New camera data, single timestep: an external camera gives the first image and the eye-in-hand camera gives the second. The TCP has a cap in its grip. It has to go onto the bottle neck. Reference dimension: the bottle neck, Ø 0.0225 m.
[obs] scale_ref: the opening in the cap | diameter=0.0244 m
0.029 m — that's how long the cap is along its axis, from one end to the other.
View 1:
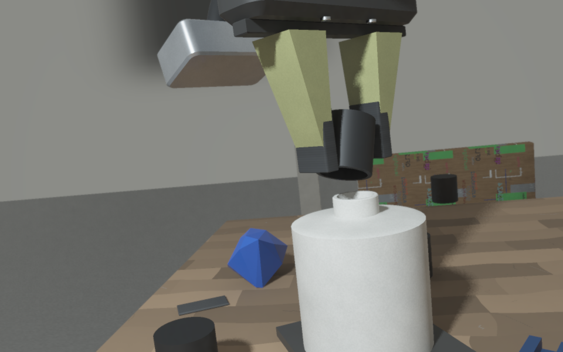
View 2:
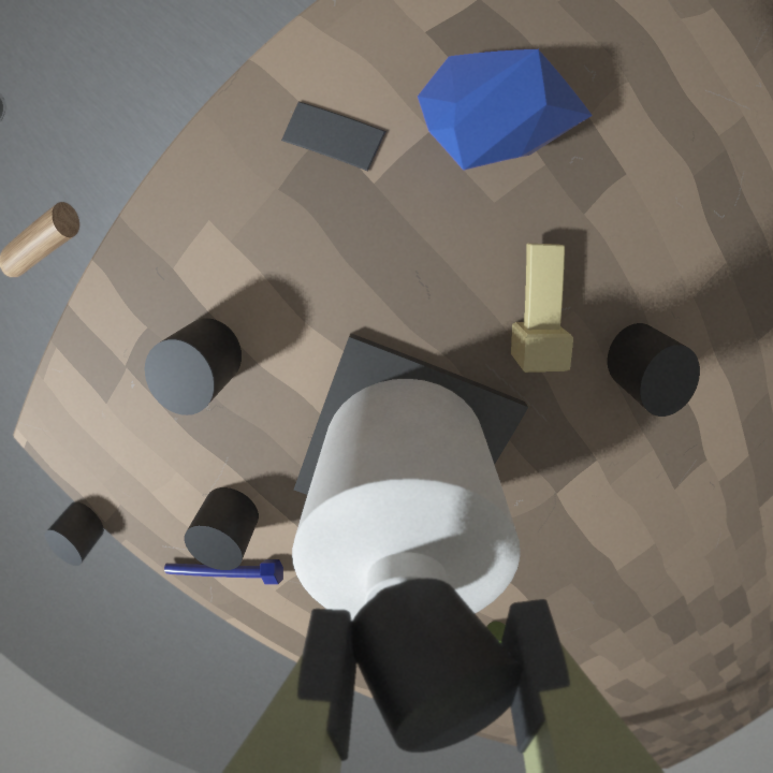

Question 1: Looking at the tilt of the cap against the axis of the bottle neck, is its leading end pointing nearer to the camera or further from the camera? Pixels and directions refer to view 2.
Further

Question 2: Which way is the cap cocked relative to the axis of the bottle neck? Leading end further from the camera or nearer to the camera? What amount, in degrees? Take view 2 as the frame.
9° further

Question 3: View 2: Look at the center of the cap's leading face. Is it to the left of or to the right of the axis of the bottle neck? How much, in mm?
0 mm

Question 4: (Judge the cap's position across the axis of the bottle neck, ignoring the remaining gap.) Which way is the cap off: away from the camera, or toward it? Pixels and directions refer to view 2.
toward

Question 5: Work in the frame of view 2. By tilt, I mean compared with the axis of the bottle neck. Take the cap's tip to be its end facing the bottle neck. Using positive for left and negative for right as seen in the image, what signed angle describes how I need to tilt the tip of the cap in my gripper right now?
-23°

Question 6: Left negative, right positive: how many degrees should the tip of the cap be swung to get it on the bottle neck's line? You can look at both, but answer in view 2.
23°

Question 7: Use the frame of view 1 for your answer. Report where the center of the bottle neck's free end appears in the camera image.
[355, 195]

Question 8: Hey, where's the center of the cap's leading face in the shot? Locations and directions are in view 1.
[343, 173]

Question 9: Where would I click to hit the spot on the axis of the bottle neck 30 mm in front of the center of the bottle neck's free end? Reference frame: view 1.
[349, 135]

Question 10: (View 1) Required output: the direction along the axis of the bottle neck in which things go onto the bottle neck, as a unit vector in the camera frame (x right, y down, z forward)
[0.10, 0.98, 0.15]

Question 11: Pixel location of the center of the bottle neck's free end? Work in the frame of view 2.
[406, 603]

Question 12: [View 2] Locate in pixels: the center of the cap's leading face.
[405, 623]

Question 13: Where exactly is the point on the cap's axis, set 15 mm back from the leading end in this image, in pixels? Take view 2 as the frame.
[432, 666]

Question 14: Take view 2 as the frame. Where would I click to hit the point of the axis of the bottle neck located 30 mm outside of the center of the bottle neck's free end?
[407, 704]

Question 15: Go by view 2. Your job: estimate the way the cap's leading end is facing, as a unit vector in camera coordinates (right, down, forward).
[-0.36, -0.22, 0.90]

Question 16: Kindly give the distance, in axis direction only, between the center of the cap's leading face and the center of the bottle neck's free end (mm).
11

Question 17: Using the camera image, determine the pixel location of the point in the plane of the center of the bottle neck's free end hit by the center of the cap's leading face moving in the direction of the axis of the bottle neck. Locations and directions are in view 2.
[405, 590]

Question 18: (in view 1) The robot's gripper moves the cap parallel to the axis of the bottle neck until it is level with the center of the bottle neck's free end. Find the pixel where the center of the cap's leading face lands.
[345, 194]
